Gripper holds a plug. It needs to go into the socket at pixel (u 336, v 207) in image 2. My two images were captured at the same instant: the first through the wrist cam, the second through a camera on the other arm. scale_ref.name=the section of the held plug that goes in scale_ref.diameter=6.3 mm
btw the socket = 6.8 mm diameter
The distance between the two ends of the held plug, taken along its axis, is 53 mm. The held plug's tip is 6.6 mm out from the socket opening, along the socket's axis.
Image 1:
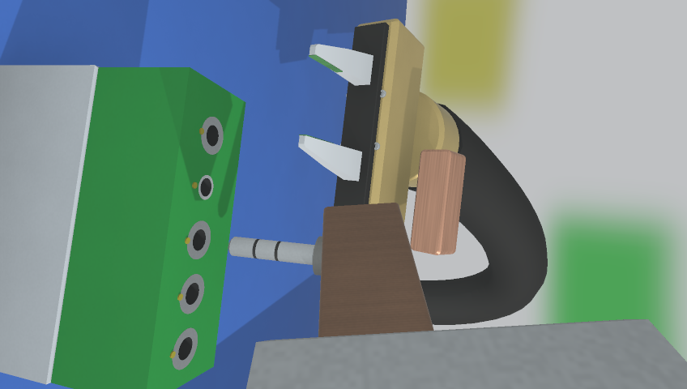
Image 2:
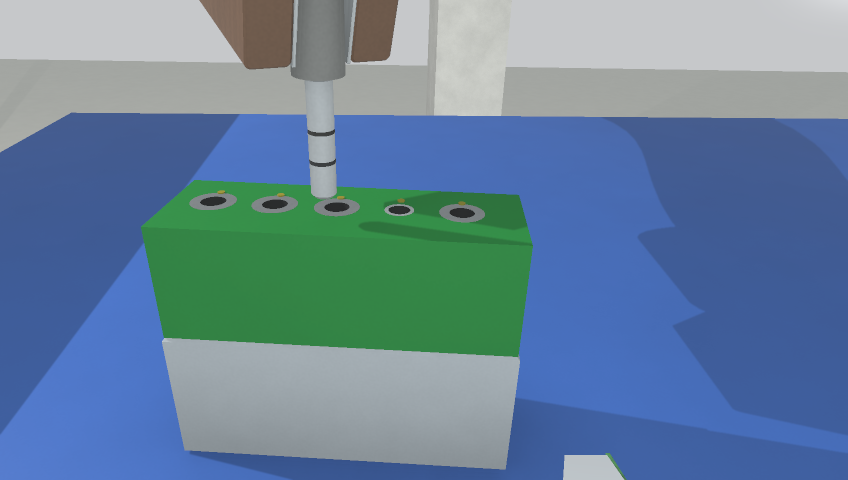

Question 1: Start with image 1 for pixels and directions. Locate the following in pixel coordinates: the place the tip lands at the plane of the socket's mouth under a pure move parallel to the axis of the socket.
(214, 243)

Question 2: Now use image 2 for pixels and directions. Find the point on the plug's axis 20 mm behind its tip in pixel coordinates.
(320, 117)

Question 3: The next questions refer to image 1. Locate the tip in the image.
(231, 245)

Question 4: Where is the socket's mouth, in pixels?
(199, 240)

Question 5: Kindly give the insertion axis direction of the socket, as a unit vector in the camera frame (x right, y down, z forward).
[-0.96, -0.08, 0.26]

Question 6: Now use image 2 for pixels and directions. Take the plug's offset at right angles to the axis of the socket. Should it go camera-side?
No.

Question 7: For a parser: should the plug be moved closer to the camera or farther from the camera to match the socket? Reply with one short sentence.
It should be moved farther from the camera.

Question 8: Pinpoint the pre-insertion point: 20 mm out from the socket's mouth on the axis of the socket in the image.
(334, 134)

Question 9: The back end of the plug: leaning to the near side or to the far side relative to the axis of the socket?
Near side

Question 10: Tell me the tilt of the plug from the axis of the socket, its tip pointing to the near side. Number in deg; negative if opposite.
-3.1

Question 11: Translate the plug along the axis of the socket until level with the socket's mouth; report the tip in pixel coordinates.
(325, 219)

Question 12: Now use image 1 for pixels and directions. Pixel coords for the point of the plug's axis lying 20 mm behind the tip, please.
(288, 252)

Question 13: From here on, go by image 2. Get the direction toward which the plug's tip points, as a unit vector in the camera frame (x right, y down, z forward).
[-0.04, 0.86, 0.50]

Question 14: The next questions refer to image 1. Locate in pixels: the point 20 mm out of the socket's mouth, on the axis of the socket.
(256, 247)

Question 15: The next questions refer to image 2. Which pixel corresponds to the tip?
(324, 195)

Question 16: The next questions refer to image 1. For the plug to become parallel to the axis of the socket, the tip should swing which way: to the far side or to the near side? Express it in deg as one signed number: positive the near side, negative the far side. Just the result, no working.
-3.0
